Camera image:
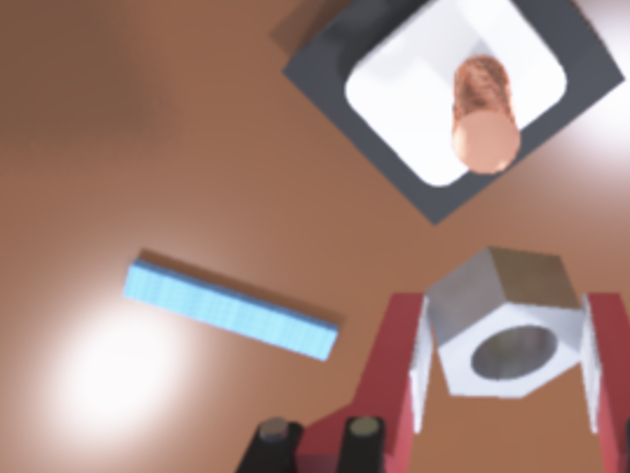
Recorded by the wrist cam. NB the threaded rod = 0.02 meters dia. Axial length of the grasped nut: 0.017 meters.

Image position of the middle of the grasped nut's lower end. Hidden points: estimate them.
x=496, y=296
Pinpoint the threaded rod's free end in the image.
x=485, y=142
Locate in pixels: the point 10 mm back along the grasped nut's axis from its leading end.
x=507, y=329
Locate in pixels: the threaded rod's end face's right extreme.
x=517, y=140
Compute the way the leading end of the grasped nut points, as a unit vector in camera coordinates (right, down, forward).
[-0.25, -0.70, 0.67]
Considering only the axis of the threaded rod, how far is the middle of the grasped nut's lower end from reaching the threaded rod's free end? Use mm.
49 mm
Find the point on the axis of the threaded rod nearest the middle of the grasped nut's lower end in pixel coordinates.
x=491, y=224
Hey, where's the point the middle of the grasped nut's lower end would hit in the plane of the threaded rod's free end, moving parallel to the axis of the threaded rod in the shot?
x=490, y=205
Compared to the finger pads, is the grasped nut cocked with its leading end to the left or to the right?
left
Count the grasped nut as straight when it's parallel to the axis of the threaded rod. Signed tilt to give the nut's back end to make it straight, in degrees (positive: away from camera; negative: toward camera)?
-17.2°
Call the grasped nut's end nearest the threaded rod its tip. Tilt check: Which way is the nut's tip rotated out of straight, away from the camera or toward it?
The tip is rotated 17.2° toward the camera.
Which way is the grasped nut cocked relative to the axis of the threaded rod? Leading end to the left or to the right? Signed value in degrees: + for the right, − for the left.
-10.8
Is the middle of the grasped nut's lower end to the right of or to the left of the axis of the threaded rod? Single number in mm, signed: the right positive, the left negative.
0
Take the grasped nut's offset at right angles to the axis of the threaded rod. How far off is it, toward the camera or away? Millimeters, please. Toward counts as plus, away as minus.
-20 mm
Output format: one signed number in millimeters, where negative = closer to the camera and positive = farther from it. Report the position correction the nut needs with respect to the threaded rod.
-20
